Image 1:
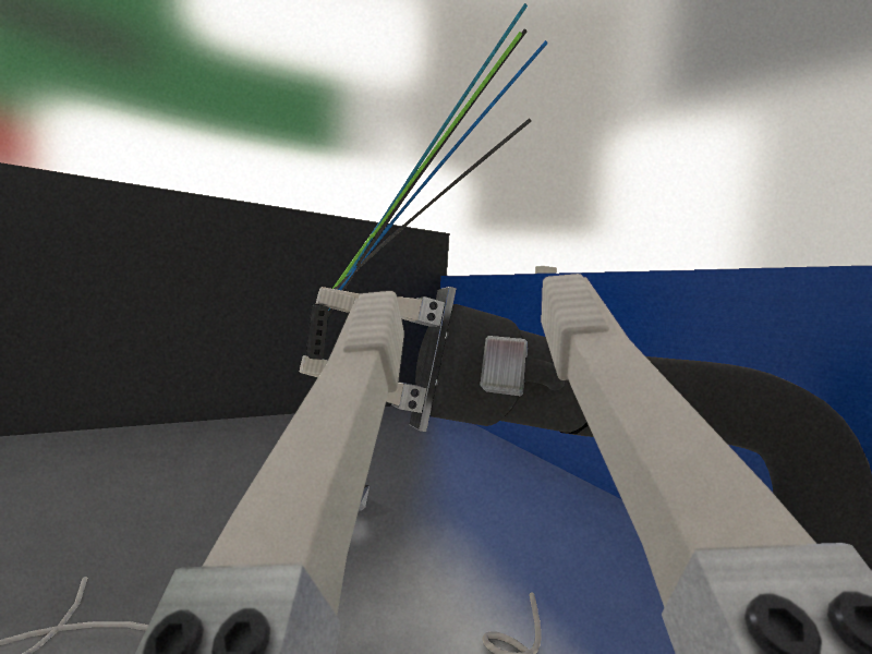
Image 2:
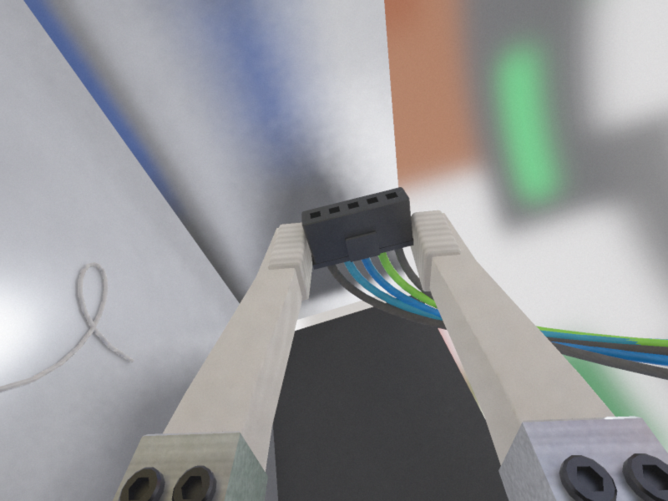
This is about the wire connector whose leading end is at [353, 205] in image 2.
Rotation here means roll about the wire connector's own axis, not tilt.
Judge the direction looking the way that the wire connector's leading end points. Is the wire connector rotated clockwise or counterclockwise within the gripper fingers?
Clockwise
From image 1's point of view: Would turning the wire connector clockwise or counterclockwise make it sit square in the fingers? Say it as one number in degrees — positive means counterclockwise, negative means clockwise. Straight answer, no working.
-8
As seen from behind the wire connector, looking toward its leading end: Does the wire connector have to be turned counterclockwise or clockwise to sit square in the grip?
Counterclockwise
